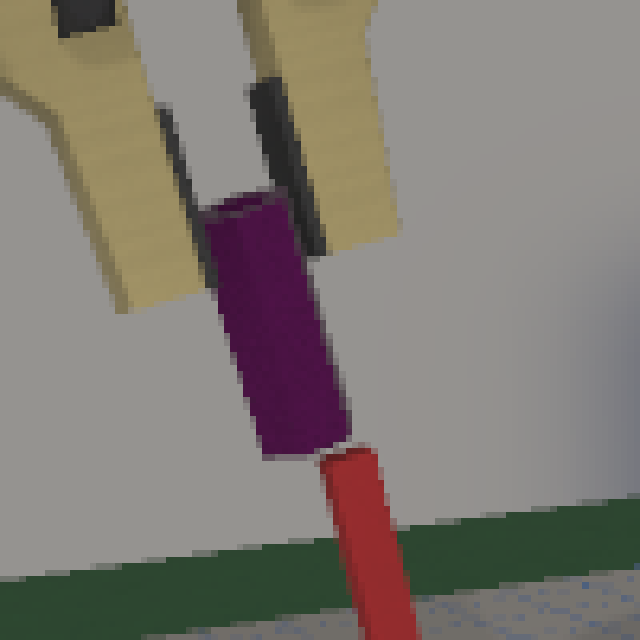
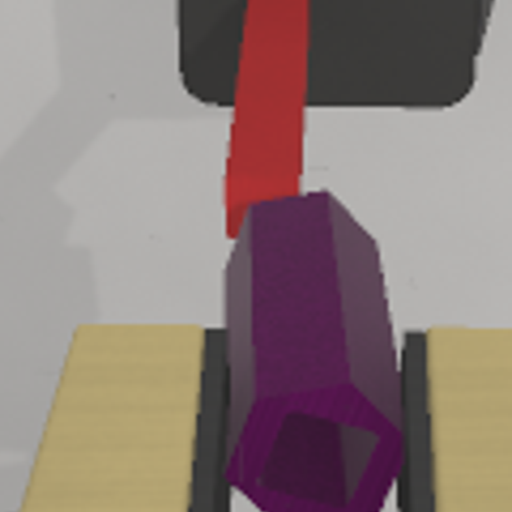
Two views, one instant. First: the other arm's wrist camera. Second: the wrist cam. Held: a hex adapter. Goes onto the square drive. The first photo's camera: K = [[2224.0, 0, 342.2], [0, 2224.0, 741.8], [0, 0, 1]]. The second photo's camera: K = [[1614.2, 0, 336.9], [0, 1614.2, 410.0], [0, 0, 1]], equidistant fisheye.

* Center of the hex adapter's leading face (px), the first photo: (309, 440)
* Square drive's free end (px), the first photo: (345, 454)
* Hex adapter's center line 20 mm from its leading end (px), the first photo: (265, 292)
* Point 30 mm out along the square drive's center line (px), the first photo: (286, 220)
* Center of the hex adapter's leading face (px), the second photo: (300, 254)
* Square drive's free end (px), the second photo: (261, 208)
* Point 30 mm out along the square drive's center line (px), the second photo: (243, 434)
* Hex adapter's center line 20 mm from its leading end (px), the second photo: (310, 375)
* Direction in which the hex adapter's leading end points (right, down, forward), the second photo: [-0.06, -0.54, 0.84]
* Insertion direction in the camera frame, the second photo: [0.01, -0.63, 0.77]
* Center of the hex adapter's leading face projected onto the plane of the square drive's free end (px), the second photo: (301, 239)
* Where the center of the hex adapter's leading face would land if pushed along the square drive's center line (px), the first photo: (314, 458)

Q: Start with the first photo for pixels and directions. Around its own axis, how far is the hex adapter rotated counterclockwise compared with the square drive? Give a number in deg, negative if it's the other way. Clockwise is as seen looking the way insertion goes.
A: -20

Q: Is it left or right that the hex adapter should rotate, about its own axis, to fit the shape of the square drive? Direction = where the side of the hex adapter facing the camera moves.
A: Right

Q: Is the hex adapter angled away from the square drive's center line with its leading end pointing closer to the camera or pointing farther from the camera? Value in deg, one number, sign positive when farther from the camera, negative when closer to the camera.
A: 7

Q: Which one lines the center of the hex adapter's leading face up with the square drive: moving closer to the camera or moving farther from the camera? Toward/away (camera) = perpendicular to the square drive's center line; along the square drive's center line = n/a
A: Closer

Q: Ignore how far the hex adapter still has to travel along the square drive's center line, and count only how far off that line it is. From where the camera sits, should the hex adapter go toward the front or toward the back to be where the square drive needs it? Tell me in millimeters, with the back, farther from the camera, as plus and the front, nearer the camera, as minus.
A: -2.3 mm

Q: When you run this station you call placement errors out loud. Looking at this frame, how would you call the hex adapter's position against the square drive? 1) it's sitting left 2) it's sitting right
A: 1
